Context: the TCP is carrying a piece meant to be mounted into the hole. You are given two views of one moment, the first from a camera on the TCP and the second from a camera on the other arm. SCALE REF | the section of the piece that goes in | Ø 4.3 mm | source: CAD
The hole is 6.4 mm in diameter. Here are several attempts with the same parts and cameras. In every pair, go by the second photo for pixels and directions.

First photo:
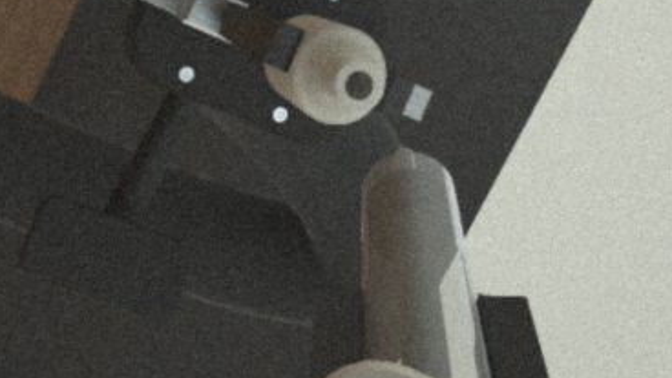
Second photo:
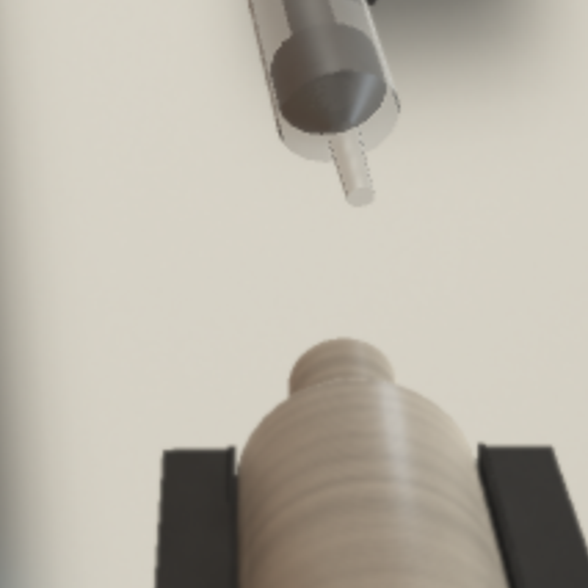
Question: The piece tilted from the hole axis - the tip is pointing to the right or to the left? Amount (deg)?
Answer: 4.0 degrees right

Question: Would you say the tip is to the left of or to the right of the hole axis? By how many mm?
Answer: 5.5 mm right

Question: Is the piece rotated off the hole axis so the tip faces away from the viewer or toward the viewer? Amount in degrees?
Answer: 21.6 degrees away

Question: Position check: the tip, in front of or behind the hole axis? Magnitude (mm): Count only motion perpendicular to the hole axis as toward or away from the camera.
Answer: 7.3 mm in front
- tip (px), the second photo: [360, 197]

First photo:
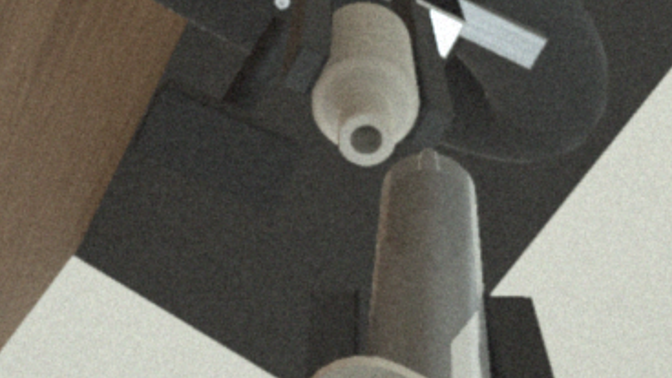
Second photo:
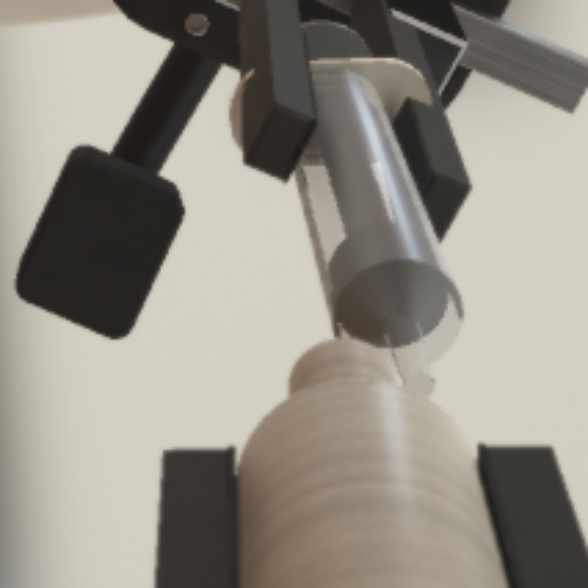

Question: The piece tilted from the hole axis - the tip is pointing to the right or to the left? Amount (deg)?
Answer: 3.5 degrees right

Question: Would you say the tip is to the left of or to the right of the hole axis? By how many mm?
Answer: 8.3 mm right

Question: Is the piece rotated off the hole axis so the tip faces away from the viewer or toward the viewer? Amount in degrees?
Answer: 2.6 degrees away

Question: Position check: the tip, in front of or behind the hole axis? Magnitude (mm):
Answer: 8.0 mm behind
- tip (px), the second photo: [420, 385]

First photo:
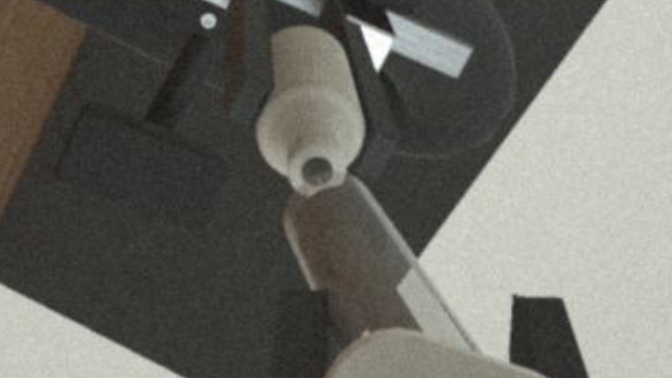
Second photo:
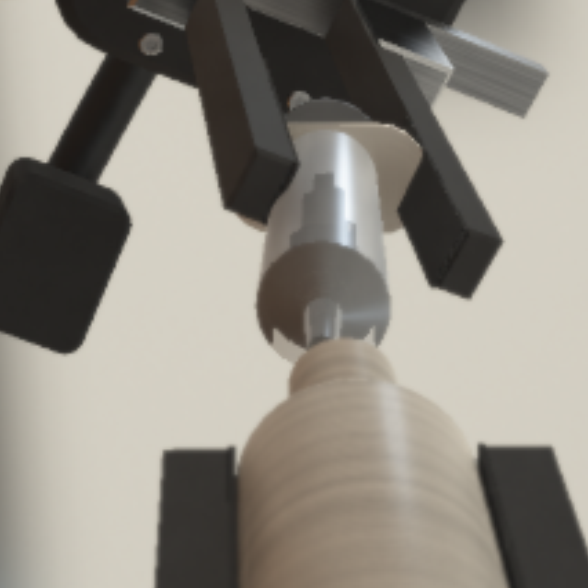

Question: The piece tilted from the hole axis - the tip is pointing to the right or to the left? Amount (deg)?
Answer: 2.7 degrees left

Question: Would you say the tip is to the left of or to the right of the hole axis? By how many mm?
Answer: 1.7 mm left

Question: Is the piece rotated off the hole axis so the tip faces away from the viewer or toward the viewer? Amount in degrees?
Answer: 10.8 degrees toward
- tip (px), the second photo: [322, 350]

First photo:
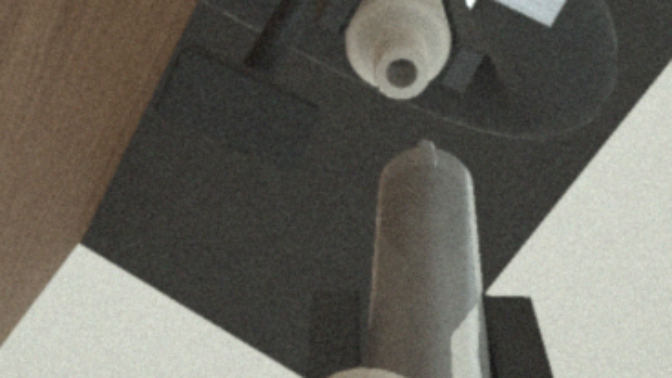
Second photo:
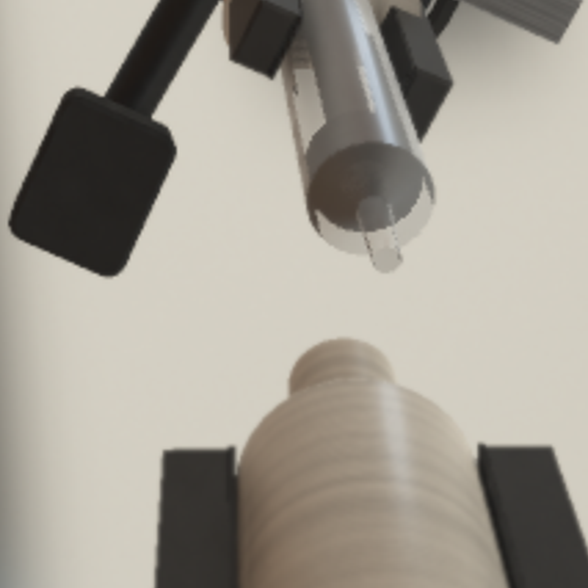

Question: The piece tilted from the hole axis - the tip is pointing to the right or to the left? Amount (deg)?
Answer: 1.7 degrees right

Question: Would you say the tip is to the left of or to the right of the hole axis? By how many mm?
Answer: 7.2 mm right

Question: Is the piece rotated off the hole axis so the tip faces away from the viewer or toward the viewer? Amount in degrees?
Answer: 3.9 degrees away

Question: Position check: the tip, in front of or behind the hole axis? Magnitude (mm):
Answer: 3.8 mm in front
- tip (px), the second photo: [387, 260]

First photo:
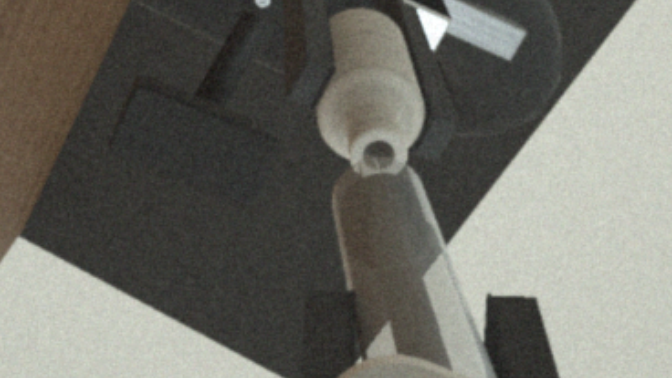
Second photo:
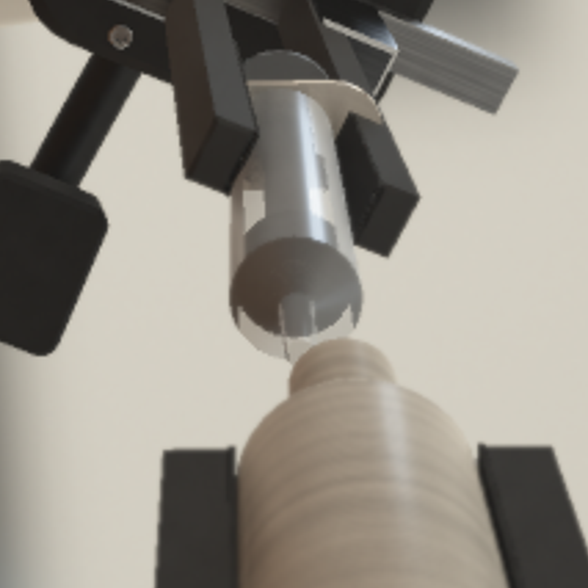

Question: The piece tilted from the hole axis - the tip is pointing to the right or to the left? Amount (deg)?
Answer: 0.0 degrees

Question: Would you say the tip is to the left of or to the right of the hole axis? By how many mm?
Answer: 4.1 mm left

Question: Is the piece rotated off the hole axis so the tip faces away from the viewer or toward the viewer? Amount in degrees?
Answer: 4.5 degrees toward

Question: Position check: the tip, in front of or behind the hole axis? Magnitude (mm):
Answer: 1.0 mm behind
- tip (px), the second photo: [300, 354]
